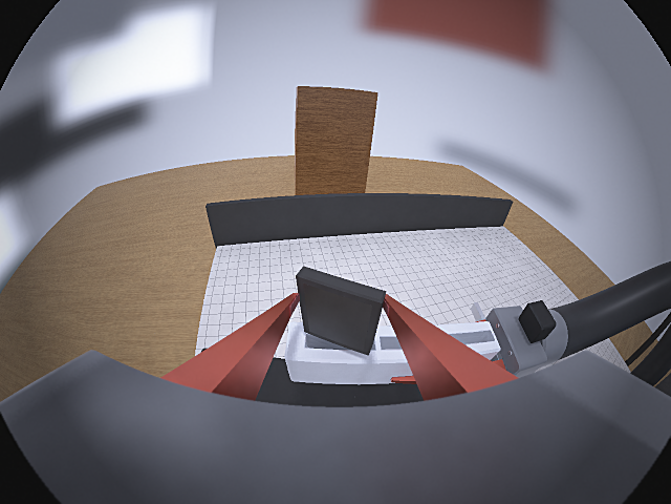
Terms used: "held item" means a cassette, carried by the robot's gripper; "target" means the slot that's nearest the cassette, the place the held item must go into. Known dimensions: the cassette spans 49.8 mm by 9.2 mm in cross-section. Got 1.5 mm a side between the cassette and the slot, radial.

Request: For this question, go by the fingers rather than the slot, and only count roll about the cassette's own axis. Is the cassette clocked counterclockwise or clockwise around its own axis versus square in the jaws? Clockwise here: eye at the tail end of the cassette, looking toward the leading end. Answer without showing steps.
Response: clockwise
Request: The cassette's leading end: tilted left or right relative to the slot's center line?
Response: right
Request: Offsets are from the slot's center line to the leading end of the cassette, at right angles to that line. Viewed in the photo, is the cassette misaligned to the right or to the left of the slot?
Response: Left
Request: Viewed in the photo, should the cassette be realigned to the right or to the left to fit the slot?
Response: Right
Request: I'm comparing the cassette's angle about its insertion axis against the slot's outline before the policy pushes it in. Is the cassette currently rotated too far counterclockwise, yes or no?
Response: No.
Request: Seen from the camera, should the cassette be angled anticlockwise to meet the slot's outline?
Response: Yes
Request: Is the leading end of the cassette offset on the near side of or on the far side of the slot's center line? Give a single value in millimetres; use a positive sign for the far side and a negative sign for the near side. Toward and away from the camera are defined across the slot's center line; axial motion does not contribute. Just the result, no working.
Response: -2.5
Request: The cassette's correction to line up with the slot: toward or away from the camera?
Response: Away
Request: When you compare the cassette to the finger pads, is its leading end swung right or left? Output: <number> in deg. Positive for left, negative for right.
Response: 1
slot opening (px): (340, 342)
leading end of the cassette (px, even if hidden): (337, 339)
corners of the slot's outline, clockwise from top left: (306, 333), (374, 336), (375, 349), (304, 347)
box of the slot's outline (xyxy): [304, 333, 375, 349]
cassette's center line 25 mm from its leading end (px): (338, 320)
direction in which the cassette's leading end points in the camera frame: [-0.03, 0.79, 0.61]
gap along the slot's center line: 7.2 mm
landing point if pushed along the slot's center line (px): (337, 344)
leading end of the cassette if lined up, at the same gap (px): (341, 337)
